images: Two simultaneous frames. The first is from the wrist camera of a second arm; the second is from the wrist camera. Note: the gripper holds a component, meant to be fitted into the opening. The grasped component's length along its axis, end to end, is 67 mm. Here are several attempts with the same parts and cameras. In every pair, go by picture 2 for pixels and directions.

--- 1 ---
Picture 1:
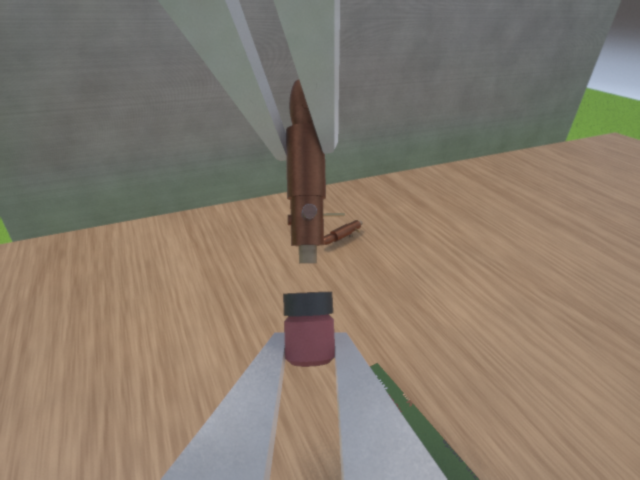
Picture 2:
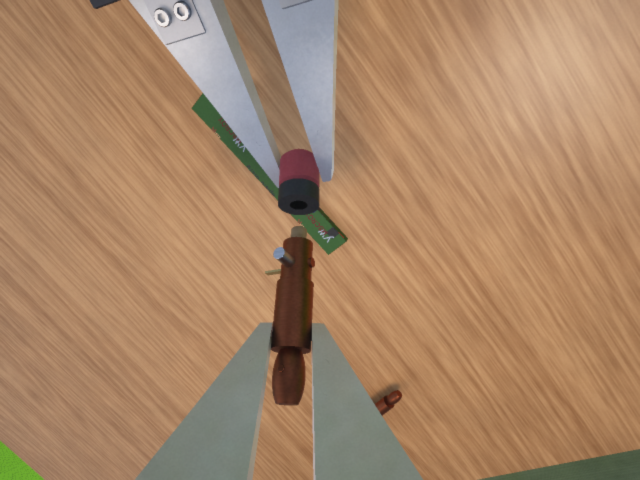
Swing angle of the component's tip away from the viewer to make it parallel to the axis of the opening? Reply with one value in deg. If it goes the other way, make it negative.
-2
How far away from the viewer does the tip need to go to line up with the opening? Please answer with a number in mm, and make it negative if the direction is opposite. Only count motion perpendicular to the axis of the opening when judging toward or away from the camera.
-2.3
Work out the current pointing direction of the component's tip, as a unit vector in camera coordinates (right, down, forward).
[0.04, -0.88, 0.46]

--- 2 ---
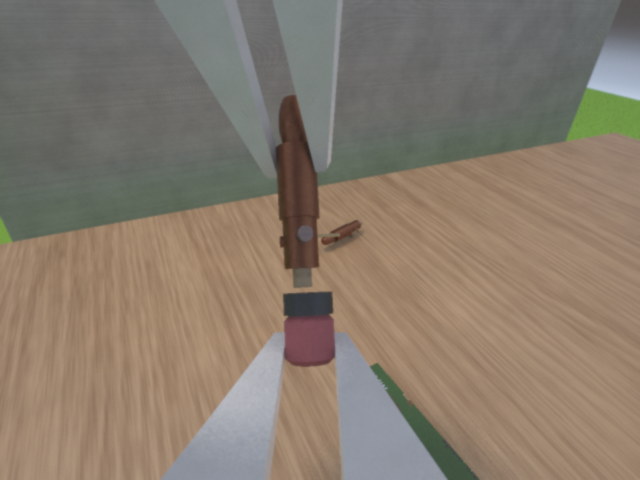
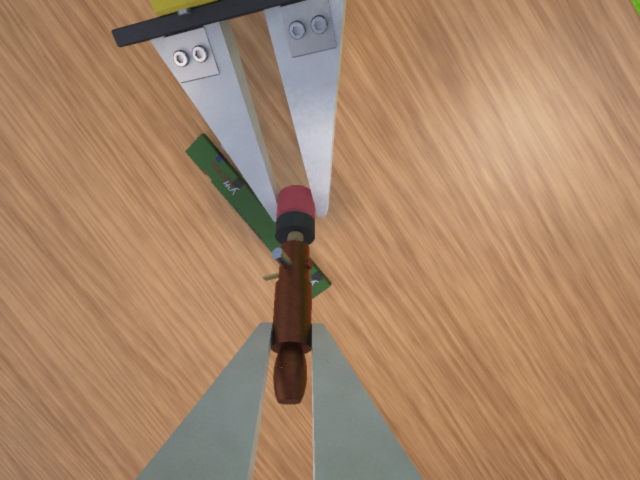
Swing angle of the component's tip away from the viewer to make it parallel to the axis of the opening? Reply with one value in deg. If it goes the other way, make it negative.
-2
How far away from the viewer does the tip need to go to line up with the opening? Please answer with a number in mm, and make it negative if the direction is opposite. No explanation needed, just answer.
3.9
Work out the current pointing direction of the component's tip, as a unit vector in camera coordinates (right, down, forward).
[0.00, -0.82, 0.57]

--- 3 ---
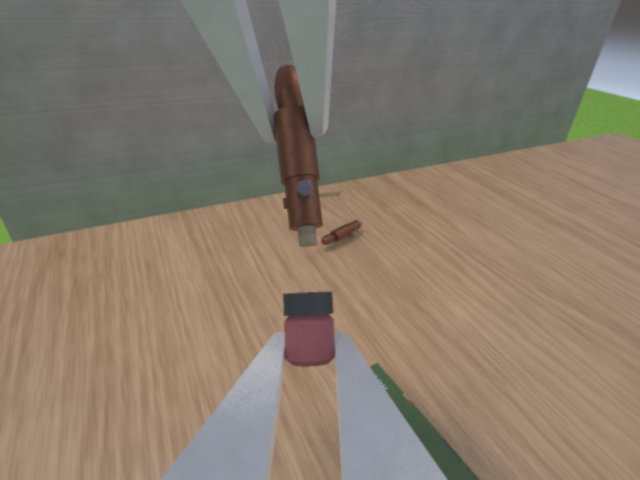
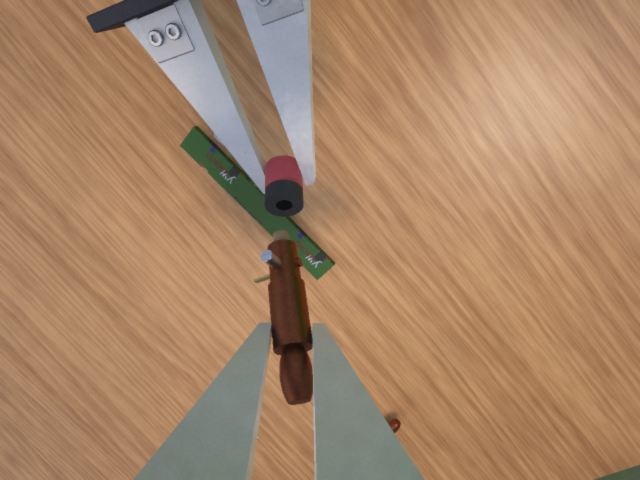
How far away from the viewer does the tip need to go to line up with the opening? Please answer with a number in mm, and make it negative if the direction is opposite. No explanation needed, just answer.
1.5
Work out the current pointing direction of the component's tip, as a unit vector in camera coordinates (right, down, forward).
[-0.15, -0.84, 0.53]
